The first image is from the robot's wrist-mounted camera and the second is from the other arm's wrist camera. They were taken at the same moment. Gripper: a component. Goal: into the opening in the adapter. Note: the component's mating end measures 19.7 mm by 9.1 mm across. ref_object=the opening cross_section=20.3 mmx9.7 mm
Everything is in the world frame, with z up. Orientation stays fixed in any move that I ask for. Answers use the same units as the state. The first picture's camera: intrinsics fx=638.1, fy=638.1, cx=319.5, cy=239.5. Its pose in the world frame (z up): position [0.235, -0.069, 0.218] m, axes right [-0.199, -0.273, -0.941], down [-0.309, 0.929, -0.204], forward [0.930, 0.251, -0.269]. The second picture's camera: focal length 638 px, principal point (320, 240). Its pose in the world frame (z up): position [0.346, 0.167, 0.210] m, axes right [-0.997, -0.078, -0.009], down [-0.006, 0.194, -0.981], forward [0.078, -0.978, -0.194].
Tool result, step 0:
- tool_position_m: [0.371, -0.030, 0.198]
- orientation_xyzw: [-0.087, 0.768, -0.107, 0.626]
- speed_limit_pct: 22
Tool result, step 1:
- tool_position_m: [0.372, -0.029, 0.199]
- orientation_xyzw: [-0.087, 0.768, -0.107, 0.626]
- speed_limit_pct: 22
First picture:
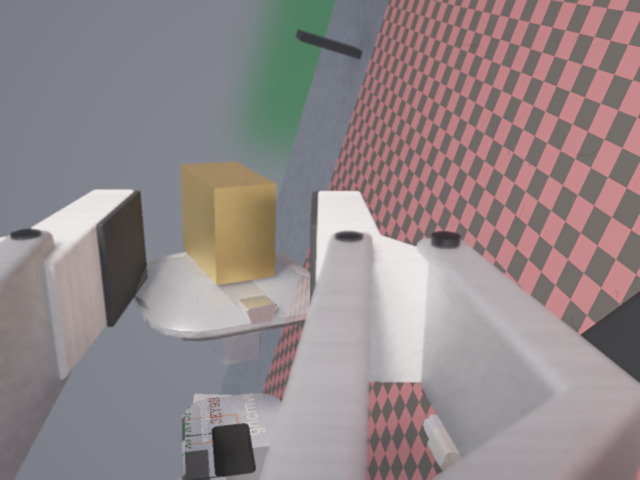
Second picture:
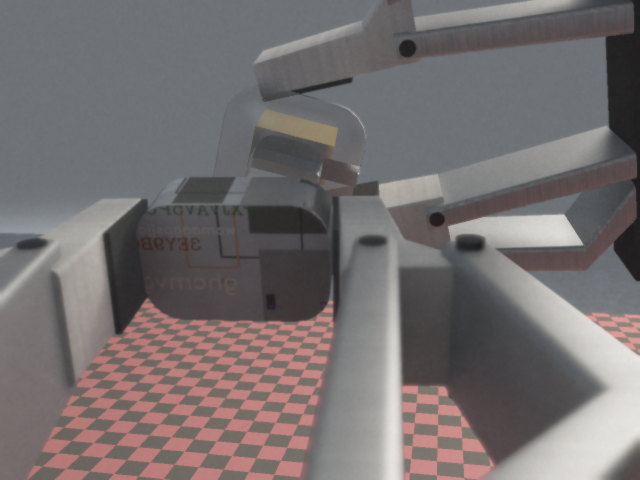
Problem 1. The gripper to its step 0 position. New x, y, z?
[0.371, -0.030, 0.198]

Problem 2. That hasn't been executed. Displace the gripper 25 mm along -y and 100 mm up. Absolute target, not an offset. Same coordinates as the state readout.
[0.372, -0.054, 0.299]

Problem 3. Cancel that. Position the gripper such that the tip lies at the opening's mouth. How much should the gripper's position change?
[0.000, 0.028, -0.008]
